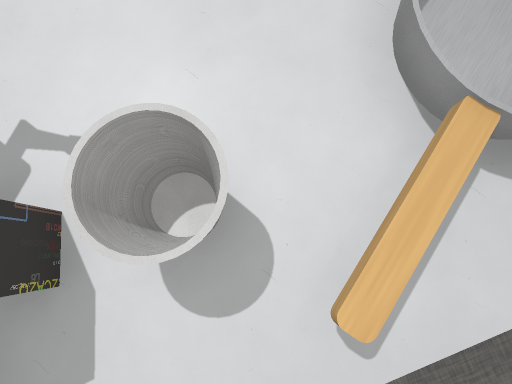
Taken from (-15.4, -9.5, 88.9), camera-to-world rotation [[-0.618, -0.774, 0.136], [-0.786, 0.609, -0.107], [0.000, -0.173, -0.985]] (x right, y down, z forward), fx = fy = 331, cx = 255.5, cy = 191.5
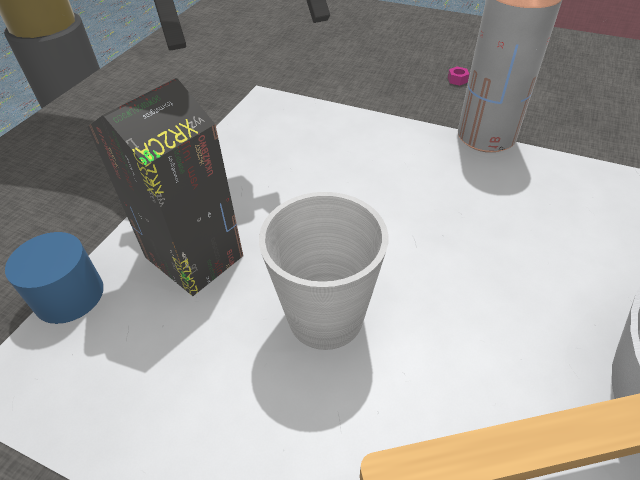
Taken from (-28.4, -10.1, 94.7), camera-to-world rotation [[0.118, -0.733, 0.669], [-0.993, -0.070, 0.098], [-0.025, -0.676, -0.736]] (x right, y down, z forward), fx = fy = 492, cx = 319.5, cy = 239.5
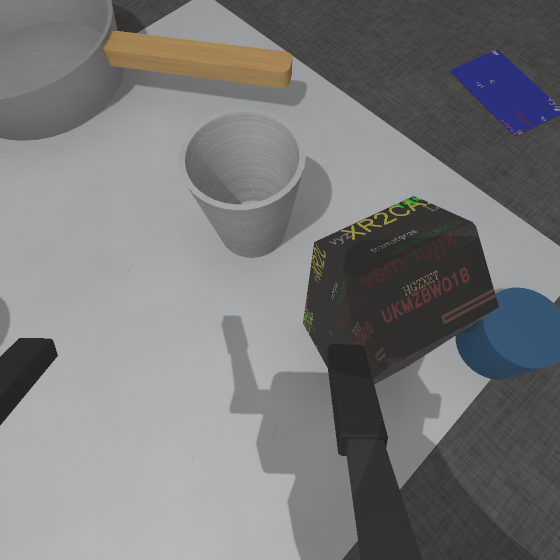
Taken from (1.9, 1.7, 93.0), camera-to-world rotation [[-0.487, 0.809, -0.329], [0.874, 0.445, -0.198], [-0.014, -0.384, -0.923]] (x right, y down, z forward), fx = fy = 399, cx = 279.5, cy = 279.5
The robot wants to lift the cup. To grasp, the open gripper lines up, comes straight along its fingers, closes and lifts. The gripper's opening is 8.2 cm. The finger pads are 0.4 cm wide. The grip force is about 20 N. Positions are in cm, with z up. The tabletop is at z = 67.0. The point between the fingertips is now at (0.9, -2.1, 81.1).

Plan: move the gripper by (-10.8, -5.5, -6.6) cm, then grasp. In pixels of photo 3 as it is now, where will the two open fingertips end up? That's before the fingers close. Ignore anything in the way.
(170, 164) and (313, 165)

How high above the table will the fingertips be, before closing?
7.5 cm

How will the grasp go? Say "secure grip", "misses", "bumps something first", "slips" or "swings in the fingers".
secure grip
